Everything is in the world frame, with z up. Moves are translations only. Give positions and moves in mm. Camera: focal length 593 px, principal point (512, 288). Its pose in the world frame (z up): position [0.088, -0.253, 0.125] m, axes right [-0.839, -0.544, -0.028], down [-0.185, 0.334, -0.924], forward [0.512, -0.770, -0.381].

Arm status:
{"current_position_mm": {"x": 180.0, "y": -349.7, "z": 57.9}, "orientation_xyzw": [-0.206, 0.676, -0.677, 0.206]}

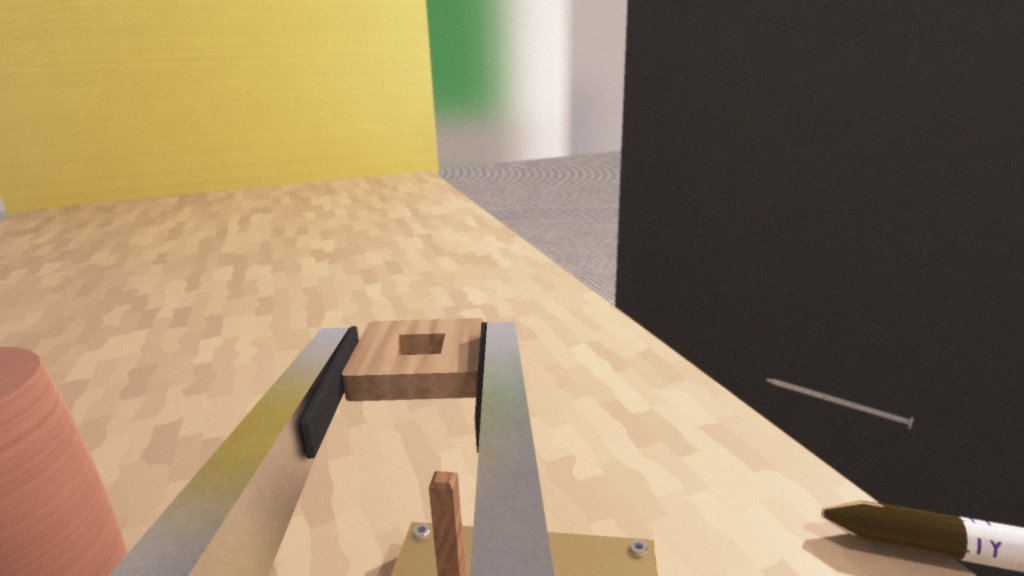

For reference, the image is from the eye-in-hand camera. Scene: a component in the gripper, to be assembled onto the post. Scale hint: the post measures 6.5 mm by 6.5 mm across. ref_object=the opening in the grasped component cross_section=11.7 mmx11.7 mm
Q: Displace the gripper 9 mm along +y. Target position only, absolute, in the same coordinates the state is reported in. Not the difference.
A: {"x": 180.0, "y": -340.7, "z": 57.9}
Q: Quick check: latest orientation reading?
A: [-0.206, 0.676, -0.677, 0.206]
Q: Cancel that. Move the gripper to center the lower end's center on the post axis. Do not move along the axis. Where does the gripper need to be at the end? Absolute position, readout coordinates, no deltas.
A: {"x": 177.6, "y": -351.4, "z": 57.9}
